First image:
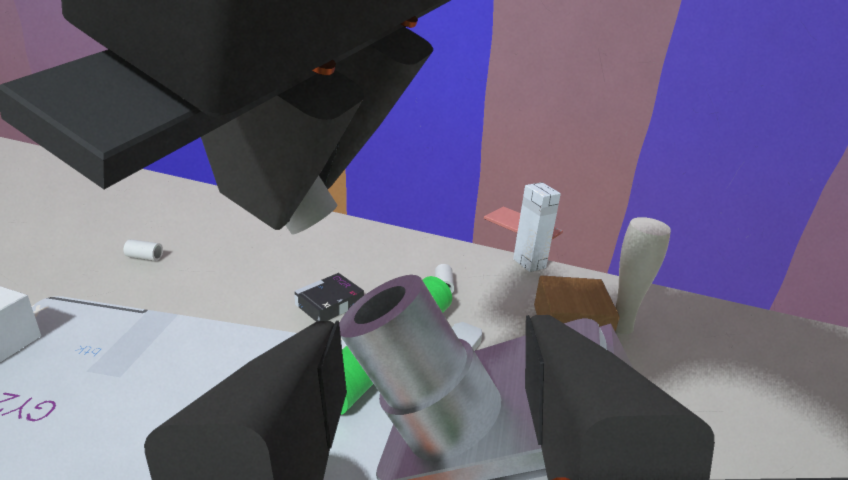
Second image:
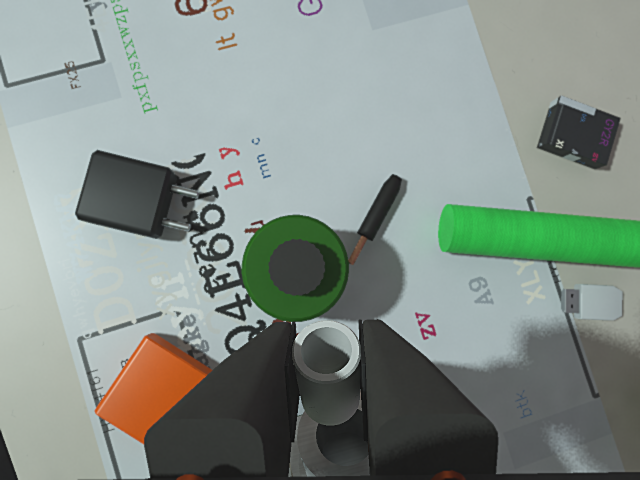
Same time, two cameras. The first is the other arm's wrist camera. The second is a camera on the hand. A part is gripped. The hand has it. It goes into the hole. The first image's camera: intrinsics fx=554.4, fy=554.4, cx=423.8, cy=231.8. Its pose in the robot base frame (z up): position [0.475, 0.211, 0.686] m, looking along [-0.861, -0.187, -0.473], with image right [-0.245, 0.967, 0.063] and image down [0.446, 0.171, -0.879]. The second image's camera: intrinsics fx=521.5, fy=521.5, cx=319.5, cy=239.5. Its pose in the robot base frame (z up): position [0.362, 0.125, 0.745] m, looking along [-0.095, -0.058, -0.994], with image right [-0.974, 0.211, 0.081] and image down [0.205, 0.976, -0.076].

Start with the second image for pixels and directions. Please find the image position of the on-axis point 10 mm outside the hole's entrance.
(344, 423)

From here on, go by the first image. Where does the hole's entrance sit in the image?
(379, 304)

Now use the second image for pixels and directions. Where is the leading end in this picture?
(330, 396)

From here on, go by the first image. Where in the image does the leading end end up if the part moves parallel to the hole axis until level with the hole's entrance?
(375, 310)

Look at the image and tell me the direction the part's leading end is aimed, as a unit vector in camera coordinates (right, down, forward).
[0.49, 0.82, 0.28]

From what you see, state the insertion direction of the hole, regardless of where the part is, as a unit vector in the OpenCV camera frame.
[0.49, 0.82, 0.30]

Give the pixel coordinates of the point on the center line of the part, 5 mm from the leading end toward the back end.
(303, 203)

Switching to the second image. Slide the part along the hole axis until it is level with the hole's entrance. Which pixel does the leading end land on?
(335, 435)

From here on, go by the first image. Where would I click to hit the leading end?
(314, 219)

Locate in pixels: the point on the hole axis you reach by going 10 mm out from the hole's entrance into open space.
(361, 276)

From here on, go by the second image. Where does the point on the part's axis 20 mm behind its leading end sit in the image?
(327, 359)

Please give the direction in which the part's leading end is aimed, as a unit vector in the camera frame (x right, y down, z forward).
[0.05, 0.61, 0.79]

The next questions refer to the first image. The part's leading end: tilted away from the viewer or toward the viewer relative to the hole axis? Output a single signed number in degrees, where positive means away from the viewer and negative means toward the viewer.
-1

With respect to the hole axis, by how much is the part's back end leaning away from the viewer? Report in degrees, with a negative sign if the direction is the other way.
1

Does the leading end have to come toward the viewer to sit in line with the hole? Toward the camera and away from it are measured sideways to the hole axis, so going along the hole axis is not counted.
no

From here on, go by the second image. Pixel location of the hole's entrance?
(345, 434)

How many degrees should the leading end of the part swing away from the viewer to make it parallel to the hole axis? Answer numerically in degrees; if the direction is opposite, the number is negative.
1
